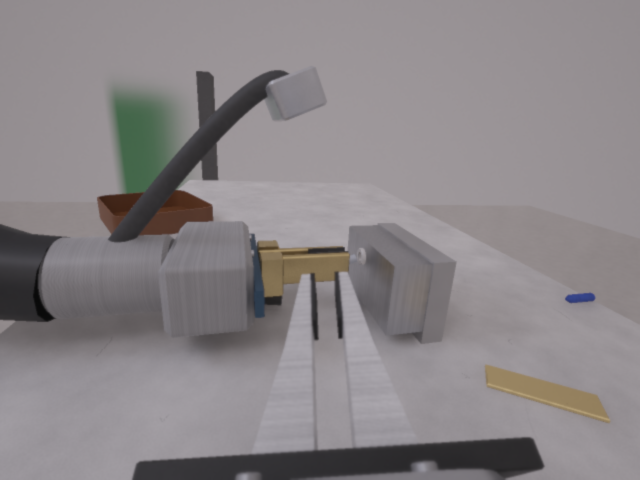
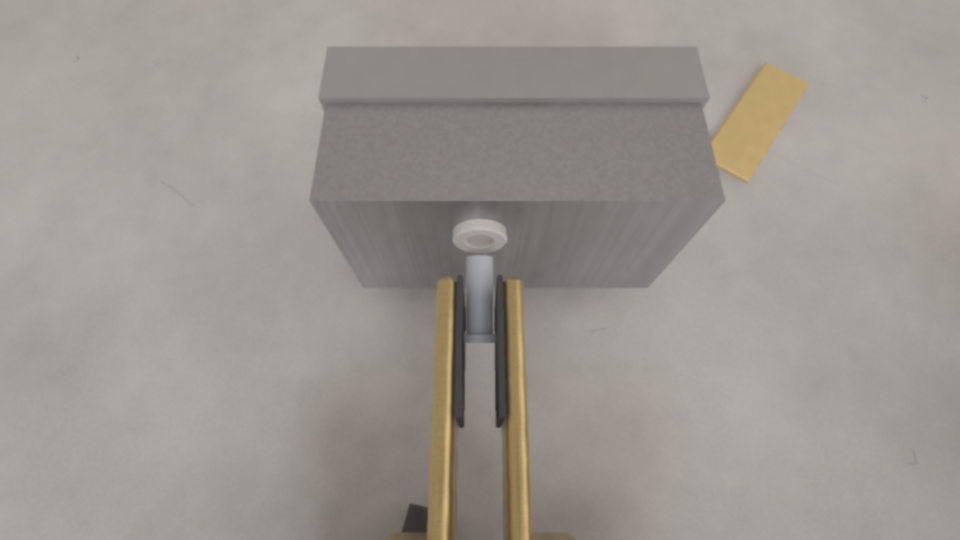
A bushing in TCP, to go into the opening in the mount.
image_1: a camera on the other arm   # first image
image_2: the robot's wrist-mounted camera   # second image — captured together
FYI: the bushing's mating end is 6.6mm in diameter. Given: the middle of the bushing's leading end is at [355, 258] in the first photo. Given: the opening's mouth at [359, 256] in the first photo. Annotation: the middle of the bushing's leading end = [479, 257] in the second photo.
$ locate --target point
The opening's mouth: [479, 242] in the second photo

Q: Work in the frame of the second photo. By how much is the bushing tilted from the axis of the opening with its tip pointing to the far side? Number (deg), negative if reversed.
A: -17
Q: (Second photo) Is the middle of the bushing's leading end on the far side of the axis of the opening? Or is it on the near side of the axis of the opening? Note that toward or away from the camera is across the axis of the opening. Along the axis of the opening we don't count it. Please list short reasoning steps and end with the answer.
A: The second photo: tip at [479, 257], opening at [479, 242]
The first photo: tip at [355, 258], opening at [359, 256]
Let g be the gap along the axis, d the offset away from the second photo's camera, and s the offset to the right in the second photo
s ≈ 0.0 mm
In the second photo it looks 3.8 mm out along the axis: 0.89 g + 0.45 d = 3.8
In the first photo it looks 1.1 mm across the axis (down is positive): 0.92 d + 0.39 s = 1.1
Solving: g = 3.7 mm, d = 1.2 mm
Answer: far side
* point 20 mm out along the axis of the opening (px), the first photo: [336, 257]
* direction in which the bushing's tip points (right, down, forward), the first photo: [0.94, -0.31, 0.15]
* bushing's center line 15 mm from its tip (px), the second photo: [479, 317]
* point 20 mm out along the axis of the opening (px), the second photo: [479, 318]
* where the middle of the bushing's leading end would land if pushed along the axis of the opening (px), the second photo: [479, 244]
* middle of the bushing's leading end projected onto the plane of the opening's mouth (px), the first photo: [359, 257]
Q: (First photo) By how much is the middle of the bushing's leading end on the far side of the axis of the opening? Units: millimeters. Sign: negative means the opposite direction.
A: 0.5
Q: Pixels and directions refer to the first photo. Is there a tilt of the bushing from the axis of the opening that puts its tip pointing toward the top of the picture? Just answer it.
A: yes
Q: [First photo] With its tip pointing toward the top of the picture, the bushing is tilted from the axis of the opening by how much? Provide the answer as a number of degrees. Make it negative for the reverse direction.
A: 16
